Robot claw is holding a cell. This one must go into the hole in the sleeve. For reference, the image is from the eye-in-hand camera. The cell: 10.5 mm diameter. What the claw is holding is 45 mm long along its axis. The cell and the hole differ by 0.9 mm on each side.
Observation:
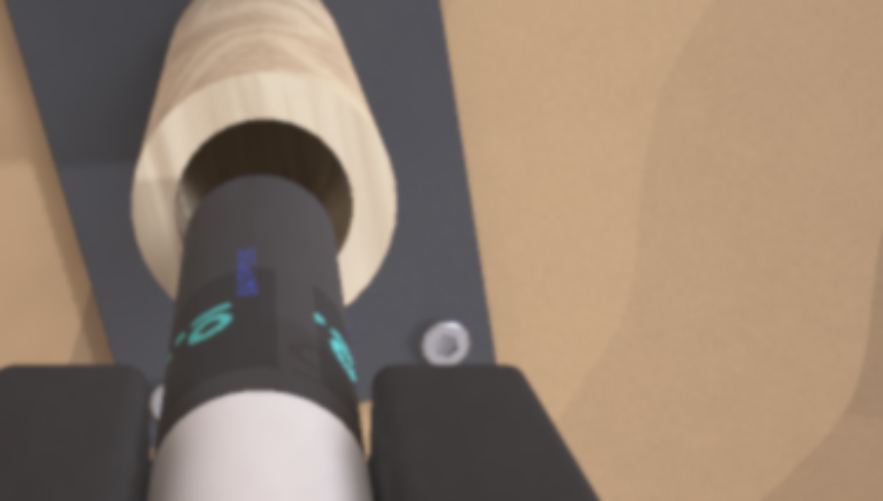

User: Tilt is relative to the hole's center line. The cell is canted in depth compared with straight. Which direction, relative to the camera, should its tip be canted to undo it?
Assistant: Away from the camera
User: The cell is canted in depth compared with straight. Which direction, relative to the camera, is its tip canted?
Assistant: Toward the camera
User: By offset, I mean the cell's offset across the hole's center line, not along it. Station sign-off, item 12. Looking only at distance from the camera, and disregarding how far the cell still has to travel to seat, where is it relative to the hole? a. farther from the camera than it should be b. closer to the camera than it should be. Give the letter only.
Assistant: a
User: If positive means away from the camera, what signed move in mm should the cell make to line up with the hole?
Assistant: -2.6 mm
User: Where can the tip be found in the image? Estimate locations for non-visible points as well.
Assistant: (259, 248)
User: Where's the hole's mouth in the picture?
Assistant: (264, 209)
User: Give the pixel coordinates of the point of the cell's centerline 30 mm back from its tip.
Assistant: (259, 459)
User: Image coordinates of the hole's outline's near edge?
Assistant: (259, 118)
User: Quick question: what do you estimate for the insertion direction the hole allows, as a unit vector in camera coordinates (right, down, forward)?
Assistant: [-0.01, -0.48, 0.88]
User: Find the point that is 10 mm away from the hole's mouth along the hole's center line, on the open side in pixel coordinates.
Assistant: (266, 254)
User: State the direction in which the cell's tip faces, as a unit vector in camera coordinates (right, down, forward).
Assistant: [0.00, -0.52, 0.85]
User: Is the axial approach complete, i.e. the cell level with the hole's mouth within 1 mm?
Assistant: Yes
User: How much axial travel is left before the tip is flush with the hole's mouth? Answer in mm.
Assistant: 0.4 mm
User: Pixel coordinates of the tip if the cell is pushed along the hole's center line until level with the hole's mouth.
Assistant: (259, 247)
